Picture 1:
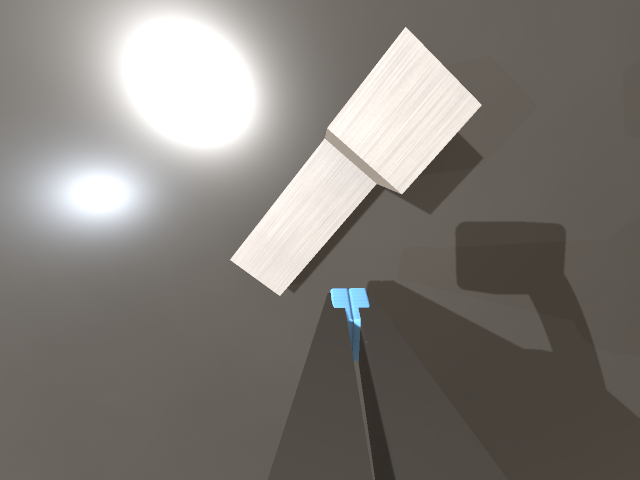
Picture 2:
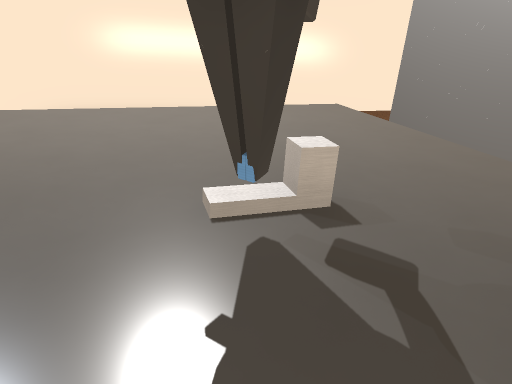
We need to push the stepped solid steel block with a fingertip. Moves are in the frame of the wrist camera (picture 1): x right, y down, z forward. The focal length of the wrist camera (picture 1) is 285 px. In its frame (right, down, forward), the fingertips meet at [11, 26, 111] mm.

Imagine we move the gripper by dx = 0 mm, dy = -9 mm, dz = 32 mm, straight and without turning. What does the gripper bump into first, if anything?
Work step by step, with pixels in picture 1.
Path of the gripper's tip: [347, 307] to [341, 274]
Height above the table: 40 mm to 6 mm
Nothing is in the way.
Answer: Nothing

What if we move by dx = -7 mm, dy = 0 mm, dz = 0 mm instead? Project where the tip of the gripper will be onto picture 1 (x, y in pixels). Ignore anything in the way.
[328, 307]
